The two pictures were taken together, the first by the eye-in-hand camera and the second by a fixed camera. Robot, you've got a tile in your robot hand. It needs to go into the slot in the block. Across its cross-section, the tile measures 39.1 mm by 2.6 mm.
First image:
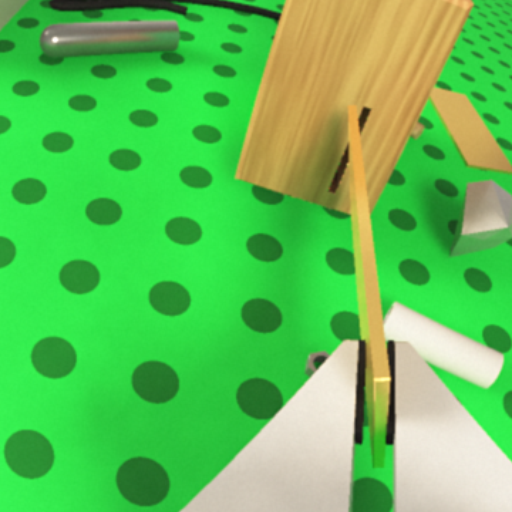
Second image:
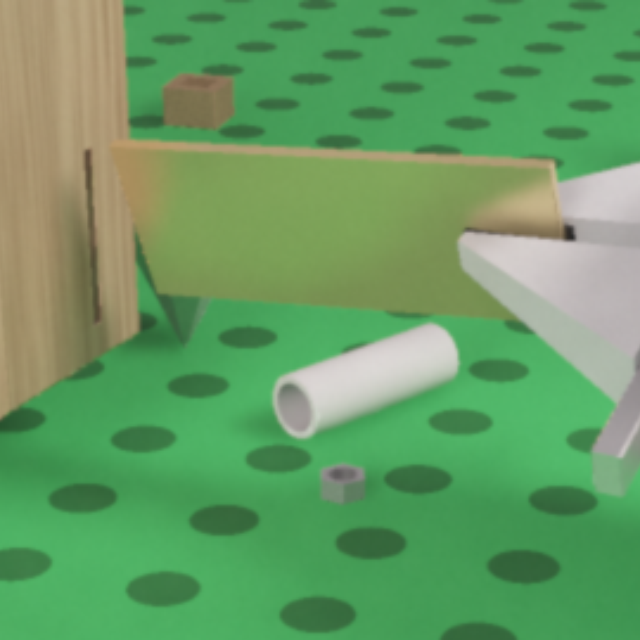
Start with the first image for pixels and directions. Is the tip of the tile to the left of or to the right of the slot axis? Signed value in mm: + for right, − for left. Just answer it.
1.7

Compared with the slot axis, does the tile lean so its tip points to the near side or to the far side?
Far side

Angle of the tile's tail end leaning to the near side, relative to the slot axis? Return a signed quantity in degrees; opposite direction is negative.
3

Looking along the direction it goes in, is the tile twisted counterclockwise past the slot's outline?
Yes.

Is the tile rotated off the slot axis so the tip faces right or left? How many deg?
Left, 6 degrees

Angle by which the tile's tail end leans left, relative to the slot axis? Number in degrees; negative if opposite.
-6

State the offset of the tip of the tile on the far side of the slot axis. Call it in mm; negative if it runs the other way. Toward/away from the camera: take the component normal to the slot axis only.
-5.9

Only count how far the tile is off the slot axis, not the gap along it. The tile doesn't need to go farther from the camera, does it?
Yes, it does.

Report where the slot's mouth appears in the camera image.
(348, 152)

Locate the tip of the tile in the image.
(353, 157)

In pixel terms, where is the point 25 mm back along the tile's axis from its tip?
(357, 203)

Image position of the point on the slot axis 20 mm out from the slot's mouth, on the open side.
(344, 187)

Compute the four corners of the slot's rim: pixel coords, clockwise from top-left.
(363, 106), (371, 109), (335, 193), (327, 191)

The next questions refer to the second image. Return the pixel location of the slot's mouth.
(93, 238)

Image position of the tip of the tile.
(135, 218)

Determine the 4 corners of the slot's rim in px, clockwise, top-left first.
(84, 151), (91, 148), (101, 321), (94, 325)

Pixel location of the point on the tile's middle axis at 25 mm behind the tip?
(240, 225)

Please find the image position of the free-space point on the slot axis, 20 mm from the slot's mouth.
(171, 252)

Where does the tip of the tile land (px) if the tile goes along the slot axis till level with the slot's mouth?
(92, 210)

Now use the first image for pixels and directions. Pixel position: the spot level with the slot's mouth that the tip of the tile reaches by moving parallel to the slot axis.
(354, 139)

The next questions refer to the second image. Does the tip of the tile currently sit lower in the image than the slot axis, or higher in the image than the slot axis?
Higher

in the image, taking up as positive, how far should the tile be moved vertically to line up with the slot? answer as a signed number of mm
-5.8 mm

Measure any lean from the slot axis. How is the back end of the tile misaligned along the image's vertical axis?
Tilted up
